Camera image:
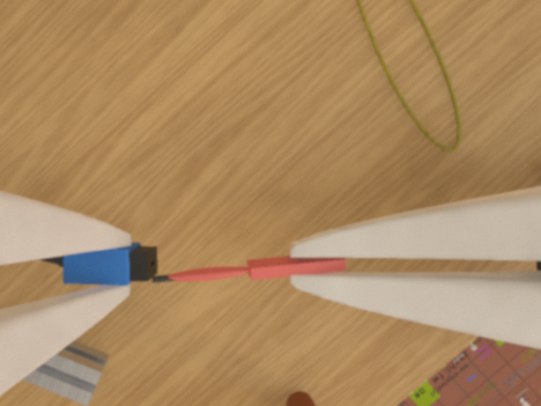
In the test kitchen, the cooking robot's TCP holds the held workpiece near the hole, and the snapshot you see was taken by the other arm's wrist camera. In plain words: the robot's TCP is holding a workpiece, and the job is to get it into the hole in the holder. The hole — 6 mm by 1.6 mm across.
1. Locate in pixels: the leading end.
(152, 279)
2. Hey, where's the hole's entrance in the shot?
(152, 263)
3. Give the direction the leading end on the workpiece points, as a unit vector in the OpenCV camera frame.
[-0.99, 0.08, -0.07]
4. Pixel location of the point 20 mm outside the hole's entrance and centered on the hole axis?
(197, 264)
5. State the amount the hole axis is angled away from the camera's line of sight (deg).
75°
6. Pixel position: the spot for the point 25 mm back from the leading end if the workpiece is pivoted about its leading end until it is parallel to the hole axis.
(210, 280)
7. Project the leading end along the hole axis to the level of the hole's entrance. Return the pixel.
(148, 279)
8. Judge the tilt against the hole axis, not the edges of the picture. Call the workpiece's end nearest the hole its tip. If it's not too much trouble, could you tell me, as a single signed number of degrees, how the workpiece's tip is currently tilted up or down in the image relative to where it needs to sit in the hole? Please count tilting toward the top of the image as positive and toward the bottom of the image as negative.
-7°
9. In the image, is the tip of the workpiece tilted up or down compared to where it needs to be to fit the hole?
down
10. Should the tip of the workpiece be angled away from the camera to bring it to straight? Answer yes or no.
yes
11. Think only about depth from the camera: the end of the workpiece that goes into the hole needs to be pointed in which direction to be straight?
Away from the camera
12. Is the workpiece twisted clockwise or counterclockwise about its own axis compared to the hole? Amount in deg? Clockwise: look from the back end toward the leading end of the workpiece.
Can't tell exactly from this view: somewhere between 3° counterclockwise and 49° counterclockwise. A closer look or another angle would help.
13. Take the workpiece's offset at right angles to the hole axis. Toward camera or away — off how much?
5.2 mm toward the camera.
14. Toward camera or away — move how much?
5.2 mm away from the camera.
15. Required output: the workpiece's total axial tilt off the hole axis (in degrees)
15°
